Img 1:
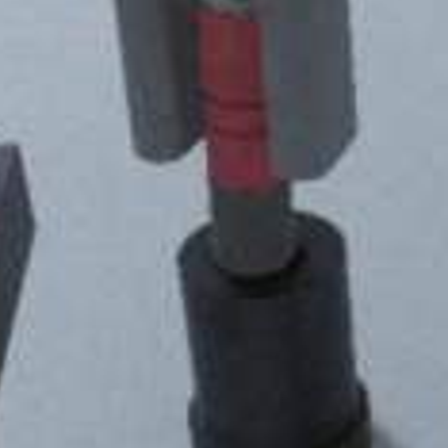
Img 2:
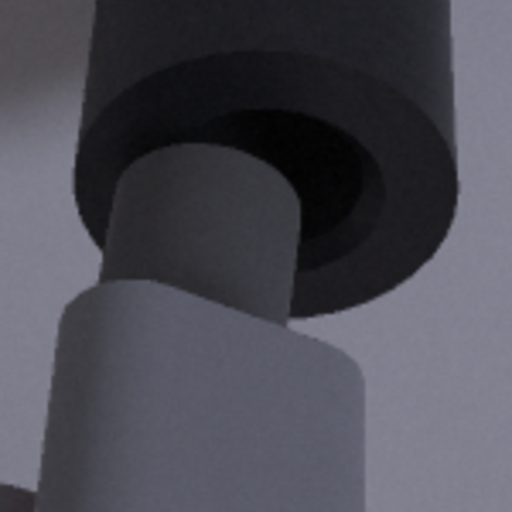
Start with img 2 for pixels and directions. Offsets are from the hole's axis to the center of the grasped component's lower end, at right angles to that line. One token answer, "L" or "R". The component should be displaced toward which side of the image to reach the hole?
R

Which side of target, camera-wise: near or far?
Near.

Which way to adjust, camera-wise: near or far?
Far.

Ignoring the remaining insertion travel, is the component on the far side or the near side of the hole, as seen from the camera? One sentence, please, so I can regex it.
It is on the near side.

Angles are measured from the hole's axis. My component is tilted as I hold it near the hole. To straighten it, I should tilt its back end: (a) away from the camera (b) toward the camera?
b

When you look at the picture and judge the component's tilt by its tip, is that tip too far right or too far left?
The tip is too far right.
